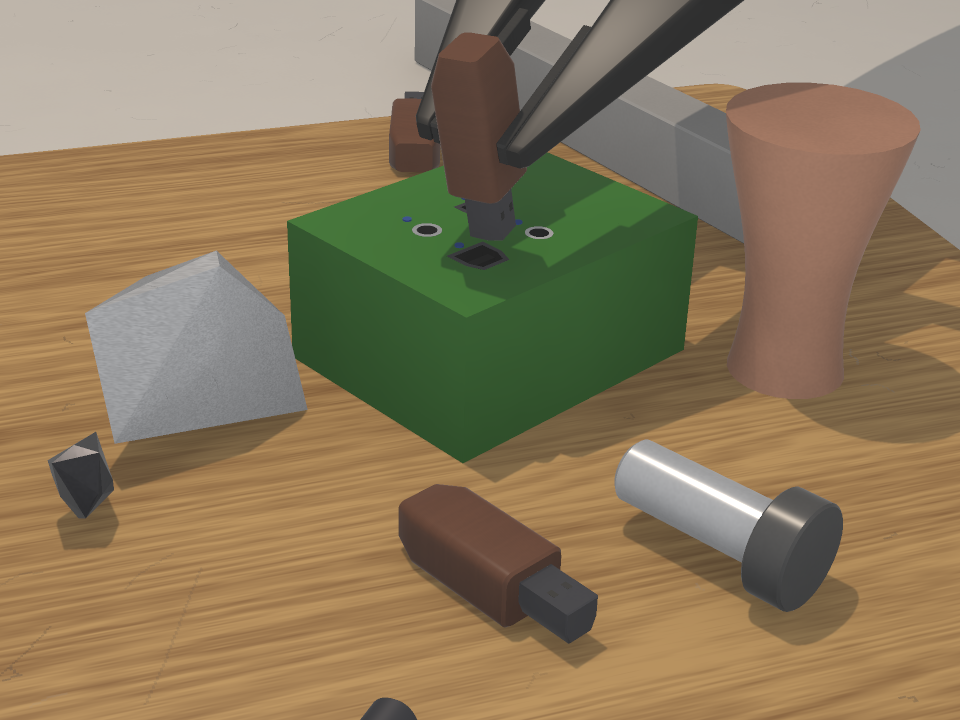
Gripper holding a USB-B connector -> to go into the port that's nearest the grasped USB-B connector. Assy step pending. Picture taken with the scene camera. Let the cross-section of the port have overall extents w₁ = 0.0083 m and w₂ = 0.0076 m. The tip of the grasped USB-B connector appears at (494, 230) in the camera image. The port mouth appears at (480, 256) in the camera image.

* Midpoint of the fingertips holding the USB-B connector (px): (468, 145)
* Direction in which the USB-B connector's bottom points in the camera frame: [0.12, 0.77, 0.63]
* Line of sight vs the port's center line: 63 deg
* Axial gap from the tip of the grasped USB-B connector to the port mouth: 0.0053 m
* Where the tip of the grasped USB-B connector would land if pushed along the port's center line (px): (493, 252)
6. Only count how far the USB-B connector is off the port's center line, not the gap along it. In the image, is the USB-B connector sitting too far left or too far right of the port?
Right
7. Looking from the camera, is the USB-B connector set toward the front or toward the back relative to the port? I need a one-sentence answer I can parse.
It is set toward the back.
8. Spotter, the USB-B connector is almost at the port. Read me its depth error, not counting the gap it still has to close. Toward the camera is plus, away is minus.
-2.0 mm
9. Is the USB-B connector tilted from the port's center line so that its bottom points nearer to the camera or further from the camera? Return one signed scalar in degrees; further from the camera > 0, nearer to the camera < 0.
+9
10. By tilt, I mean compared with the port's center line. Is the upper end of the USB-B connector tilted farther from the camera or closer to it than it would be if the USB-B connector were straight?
closer
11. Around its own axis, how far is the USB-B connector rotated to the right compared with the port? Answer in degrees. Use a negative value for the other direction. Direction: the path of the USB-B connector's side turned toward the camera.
+16
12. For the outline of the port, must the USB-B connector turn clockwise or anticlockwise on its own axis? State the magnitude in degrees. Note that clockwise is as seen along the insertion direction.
16 deg clockwise
